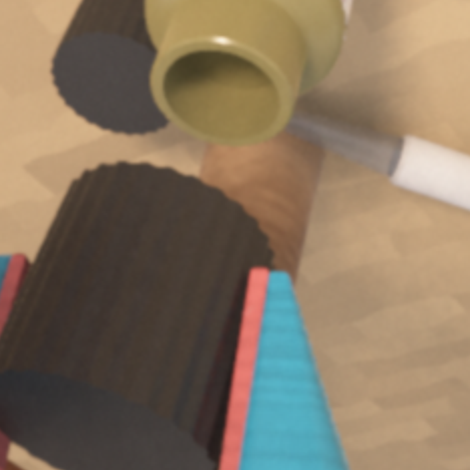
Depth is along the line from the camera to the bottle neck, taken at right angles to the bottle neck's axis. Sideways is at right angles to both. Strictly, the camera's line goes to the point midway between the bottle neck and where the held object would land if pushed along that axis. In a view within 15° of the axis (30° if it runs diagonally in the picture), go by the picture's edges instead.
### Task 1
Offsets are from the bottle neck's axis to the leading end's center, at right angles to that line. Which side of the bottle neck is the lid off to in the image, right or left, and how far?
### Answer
Left, 1.3 mm
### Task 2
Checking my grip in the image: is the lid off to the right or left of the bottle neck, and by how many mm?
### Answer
Left, 1.3 mm
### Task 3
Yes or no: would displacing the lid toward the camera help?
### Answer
Yes
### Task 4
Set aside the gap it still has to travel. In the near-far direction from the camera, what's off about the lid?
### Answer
It's too far from the camera.
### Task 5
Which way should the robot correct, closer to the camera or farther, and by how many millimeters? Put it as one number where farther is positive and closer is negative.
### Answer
-4.8 mm
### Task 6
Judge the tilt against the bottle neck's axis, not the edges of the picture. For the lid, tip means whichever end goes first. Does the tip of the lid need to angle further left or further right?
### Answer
Further left
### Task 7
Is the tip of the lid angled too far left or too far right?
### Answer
Too far right
